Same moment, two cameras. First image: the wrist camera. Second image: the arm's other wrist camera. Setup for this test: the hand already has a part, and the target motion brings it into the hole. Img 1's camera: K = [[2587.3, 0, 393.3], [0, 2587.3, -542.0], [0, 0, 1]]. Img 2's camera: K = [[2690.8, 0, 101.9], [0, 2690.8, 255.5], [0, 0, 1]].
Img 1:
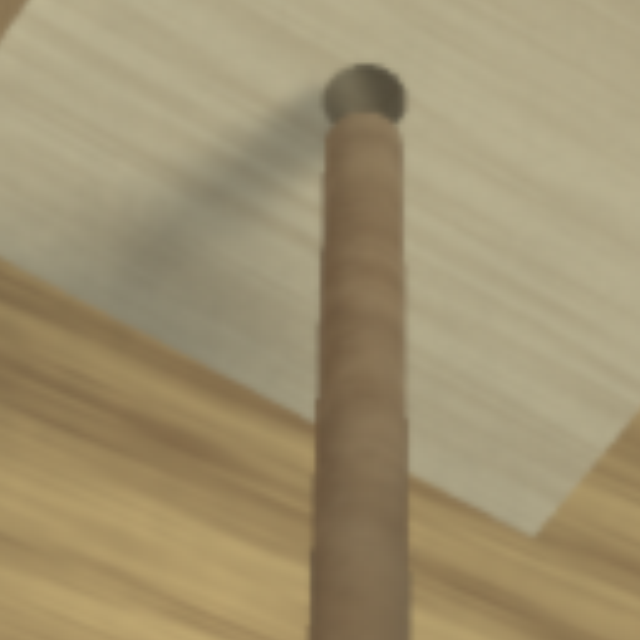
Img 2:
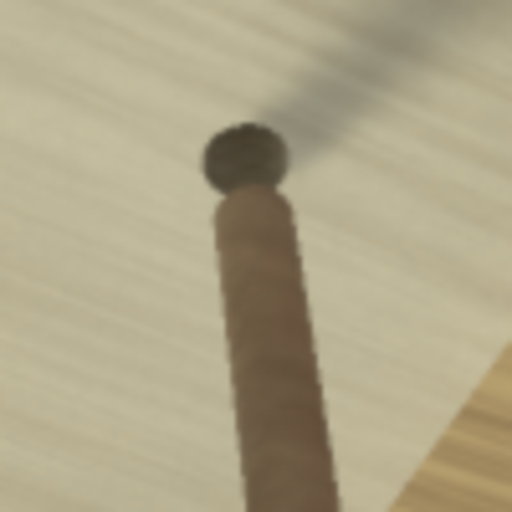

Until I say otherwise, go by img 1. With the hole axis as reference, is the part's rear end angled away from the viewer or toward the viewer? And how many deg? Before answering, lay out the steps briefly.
Tip at (363, 145)
30 mm back along its center line: (361, 485)
If it were straight, that would be at (361, 485)
The difference has a component of 0.0 px toward the viewer
At about 15.59 px/mm, that's 0.0 / 15.59 = 0.0 mm
Its rear end leans asin(0.0 / 30) = 0° that way
Answer: 0 degrees

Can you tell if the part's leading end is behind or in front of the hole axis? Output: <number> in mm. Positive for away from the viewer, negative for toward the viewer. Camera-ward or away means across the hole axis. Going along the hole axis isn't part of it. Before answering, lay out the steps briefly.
Img 1: tip at (363, 145), hole at (364, 100)
Img 2: tip at (253, 219), hole at (245, 161)
Let g be the gap along the axis, d the offset away from img 1's camera, and s the offset to the right in img 1
s ≈ 0.0 mm
In img 1 it looks 2.7 mm out along the axis: 0.55 g + 0.83 d = 2.7
In img 2 it looks 3.5 mm out along the axis: 0.53 g - 0.85 d - 0.04 s = 3.5
Solving: g = 5.7 mm, d = -0.5 mm
Answer: -0.5
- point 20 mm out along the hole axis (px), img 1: (363, 298)
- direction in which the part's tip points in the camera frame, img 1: [-0.01, -0.34, 0.94]
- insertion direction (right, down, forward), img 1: [-0.01, -0.34, 0.94]
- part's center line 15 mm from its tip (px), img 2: (273, 364)
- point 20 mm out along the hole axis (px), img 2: (271, 347)
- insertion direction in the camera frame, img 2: [-0.03, -0.55, 0.83]
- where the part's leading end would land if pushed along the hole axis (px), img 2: (246, 169)
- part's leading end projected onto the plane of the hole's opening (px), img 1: (364, 93)
